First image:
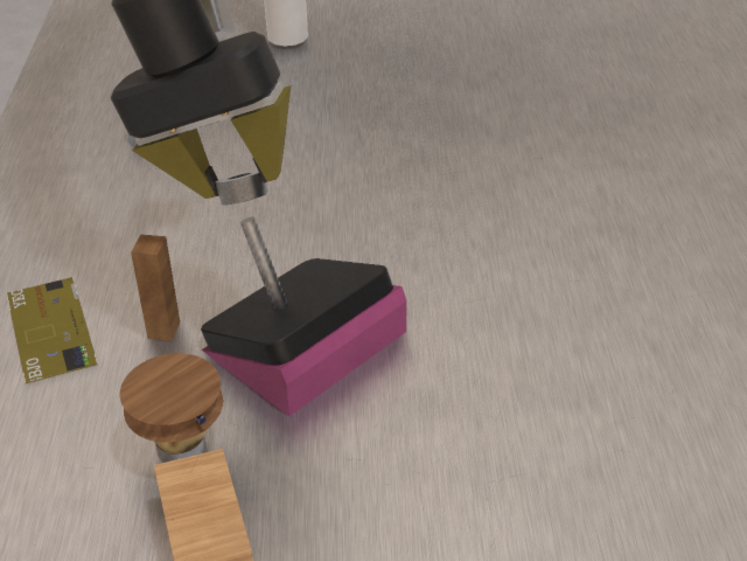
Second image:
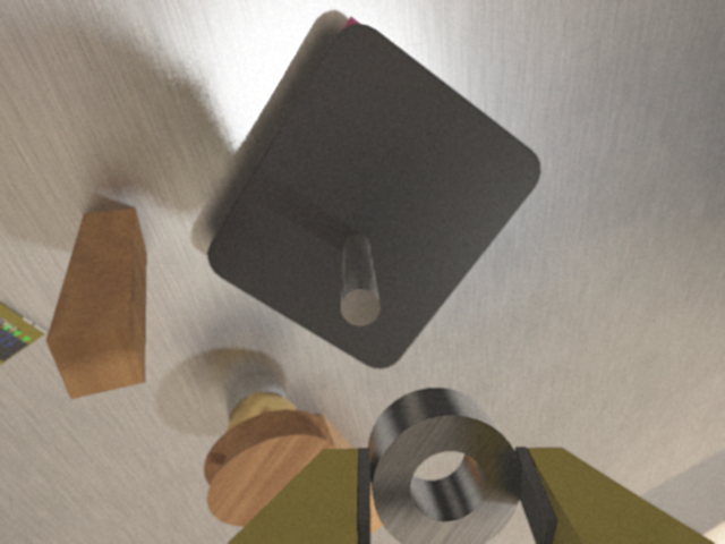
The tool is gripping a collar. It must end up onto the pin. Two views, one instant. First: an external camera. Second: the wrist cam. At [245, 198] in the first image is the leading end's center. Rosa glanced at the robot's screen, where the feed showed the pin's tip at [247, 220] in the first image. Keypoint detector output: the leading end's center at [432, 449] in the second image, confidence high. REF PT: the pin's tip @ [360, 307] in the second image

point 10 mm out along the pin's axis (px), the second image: [361, 324]
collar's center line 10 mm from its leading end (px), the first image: [240, 182]

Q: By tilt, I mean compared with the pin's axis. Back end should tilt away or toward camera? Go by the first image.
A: toward

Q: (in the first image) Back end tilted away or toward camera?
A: away
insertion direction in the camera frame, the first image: [0.30, 0.88, 0.36]
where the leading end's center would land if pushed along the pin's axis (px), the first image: [257, 230]

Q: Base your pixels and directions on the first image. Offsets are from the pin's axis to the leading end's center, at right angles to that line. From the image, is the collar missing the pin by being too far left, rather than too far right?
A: No

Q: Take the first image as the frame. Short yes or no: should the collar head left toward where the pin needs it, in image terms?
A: Yes

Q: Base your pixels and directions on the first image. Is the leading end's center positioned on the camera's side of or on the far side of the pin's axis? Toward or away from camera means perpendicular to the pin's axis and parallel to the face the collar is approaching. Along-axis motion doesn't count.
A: camera's side

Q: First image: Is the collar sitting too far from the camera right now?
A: No
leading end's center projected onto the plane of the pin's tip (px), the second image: [418, 395]
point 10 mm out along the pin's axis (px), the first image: [242, 205]
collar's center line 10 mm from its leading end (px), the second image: [443, 475]

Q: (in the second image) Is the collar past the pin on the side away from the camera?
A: Yes

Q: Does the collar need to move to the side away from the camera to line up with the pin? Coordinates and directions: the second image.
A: No

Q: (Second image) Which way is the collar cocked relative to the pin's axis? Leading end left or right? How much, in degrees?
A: left, 3.9°

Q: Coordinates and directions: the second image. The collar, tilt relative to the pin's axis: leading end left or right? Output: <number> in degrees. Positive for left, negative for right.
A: 3.9

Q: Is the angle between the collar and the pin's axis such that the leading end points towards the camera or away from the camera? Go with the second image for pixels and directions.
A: away

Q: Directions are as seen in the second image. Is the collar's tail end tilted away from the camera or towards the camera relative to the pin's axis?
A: towards
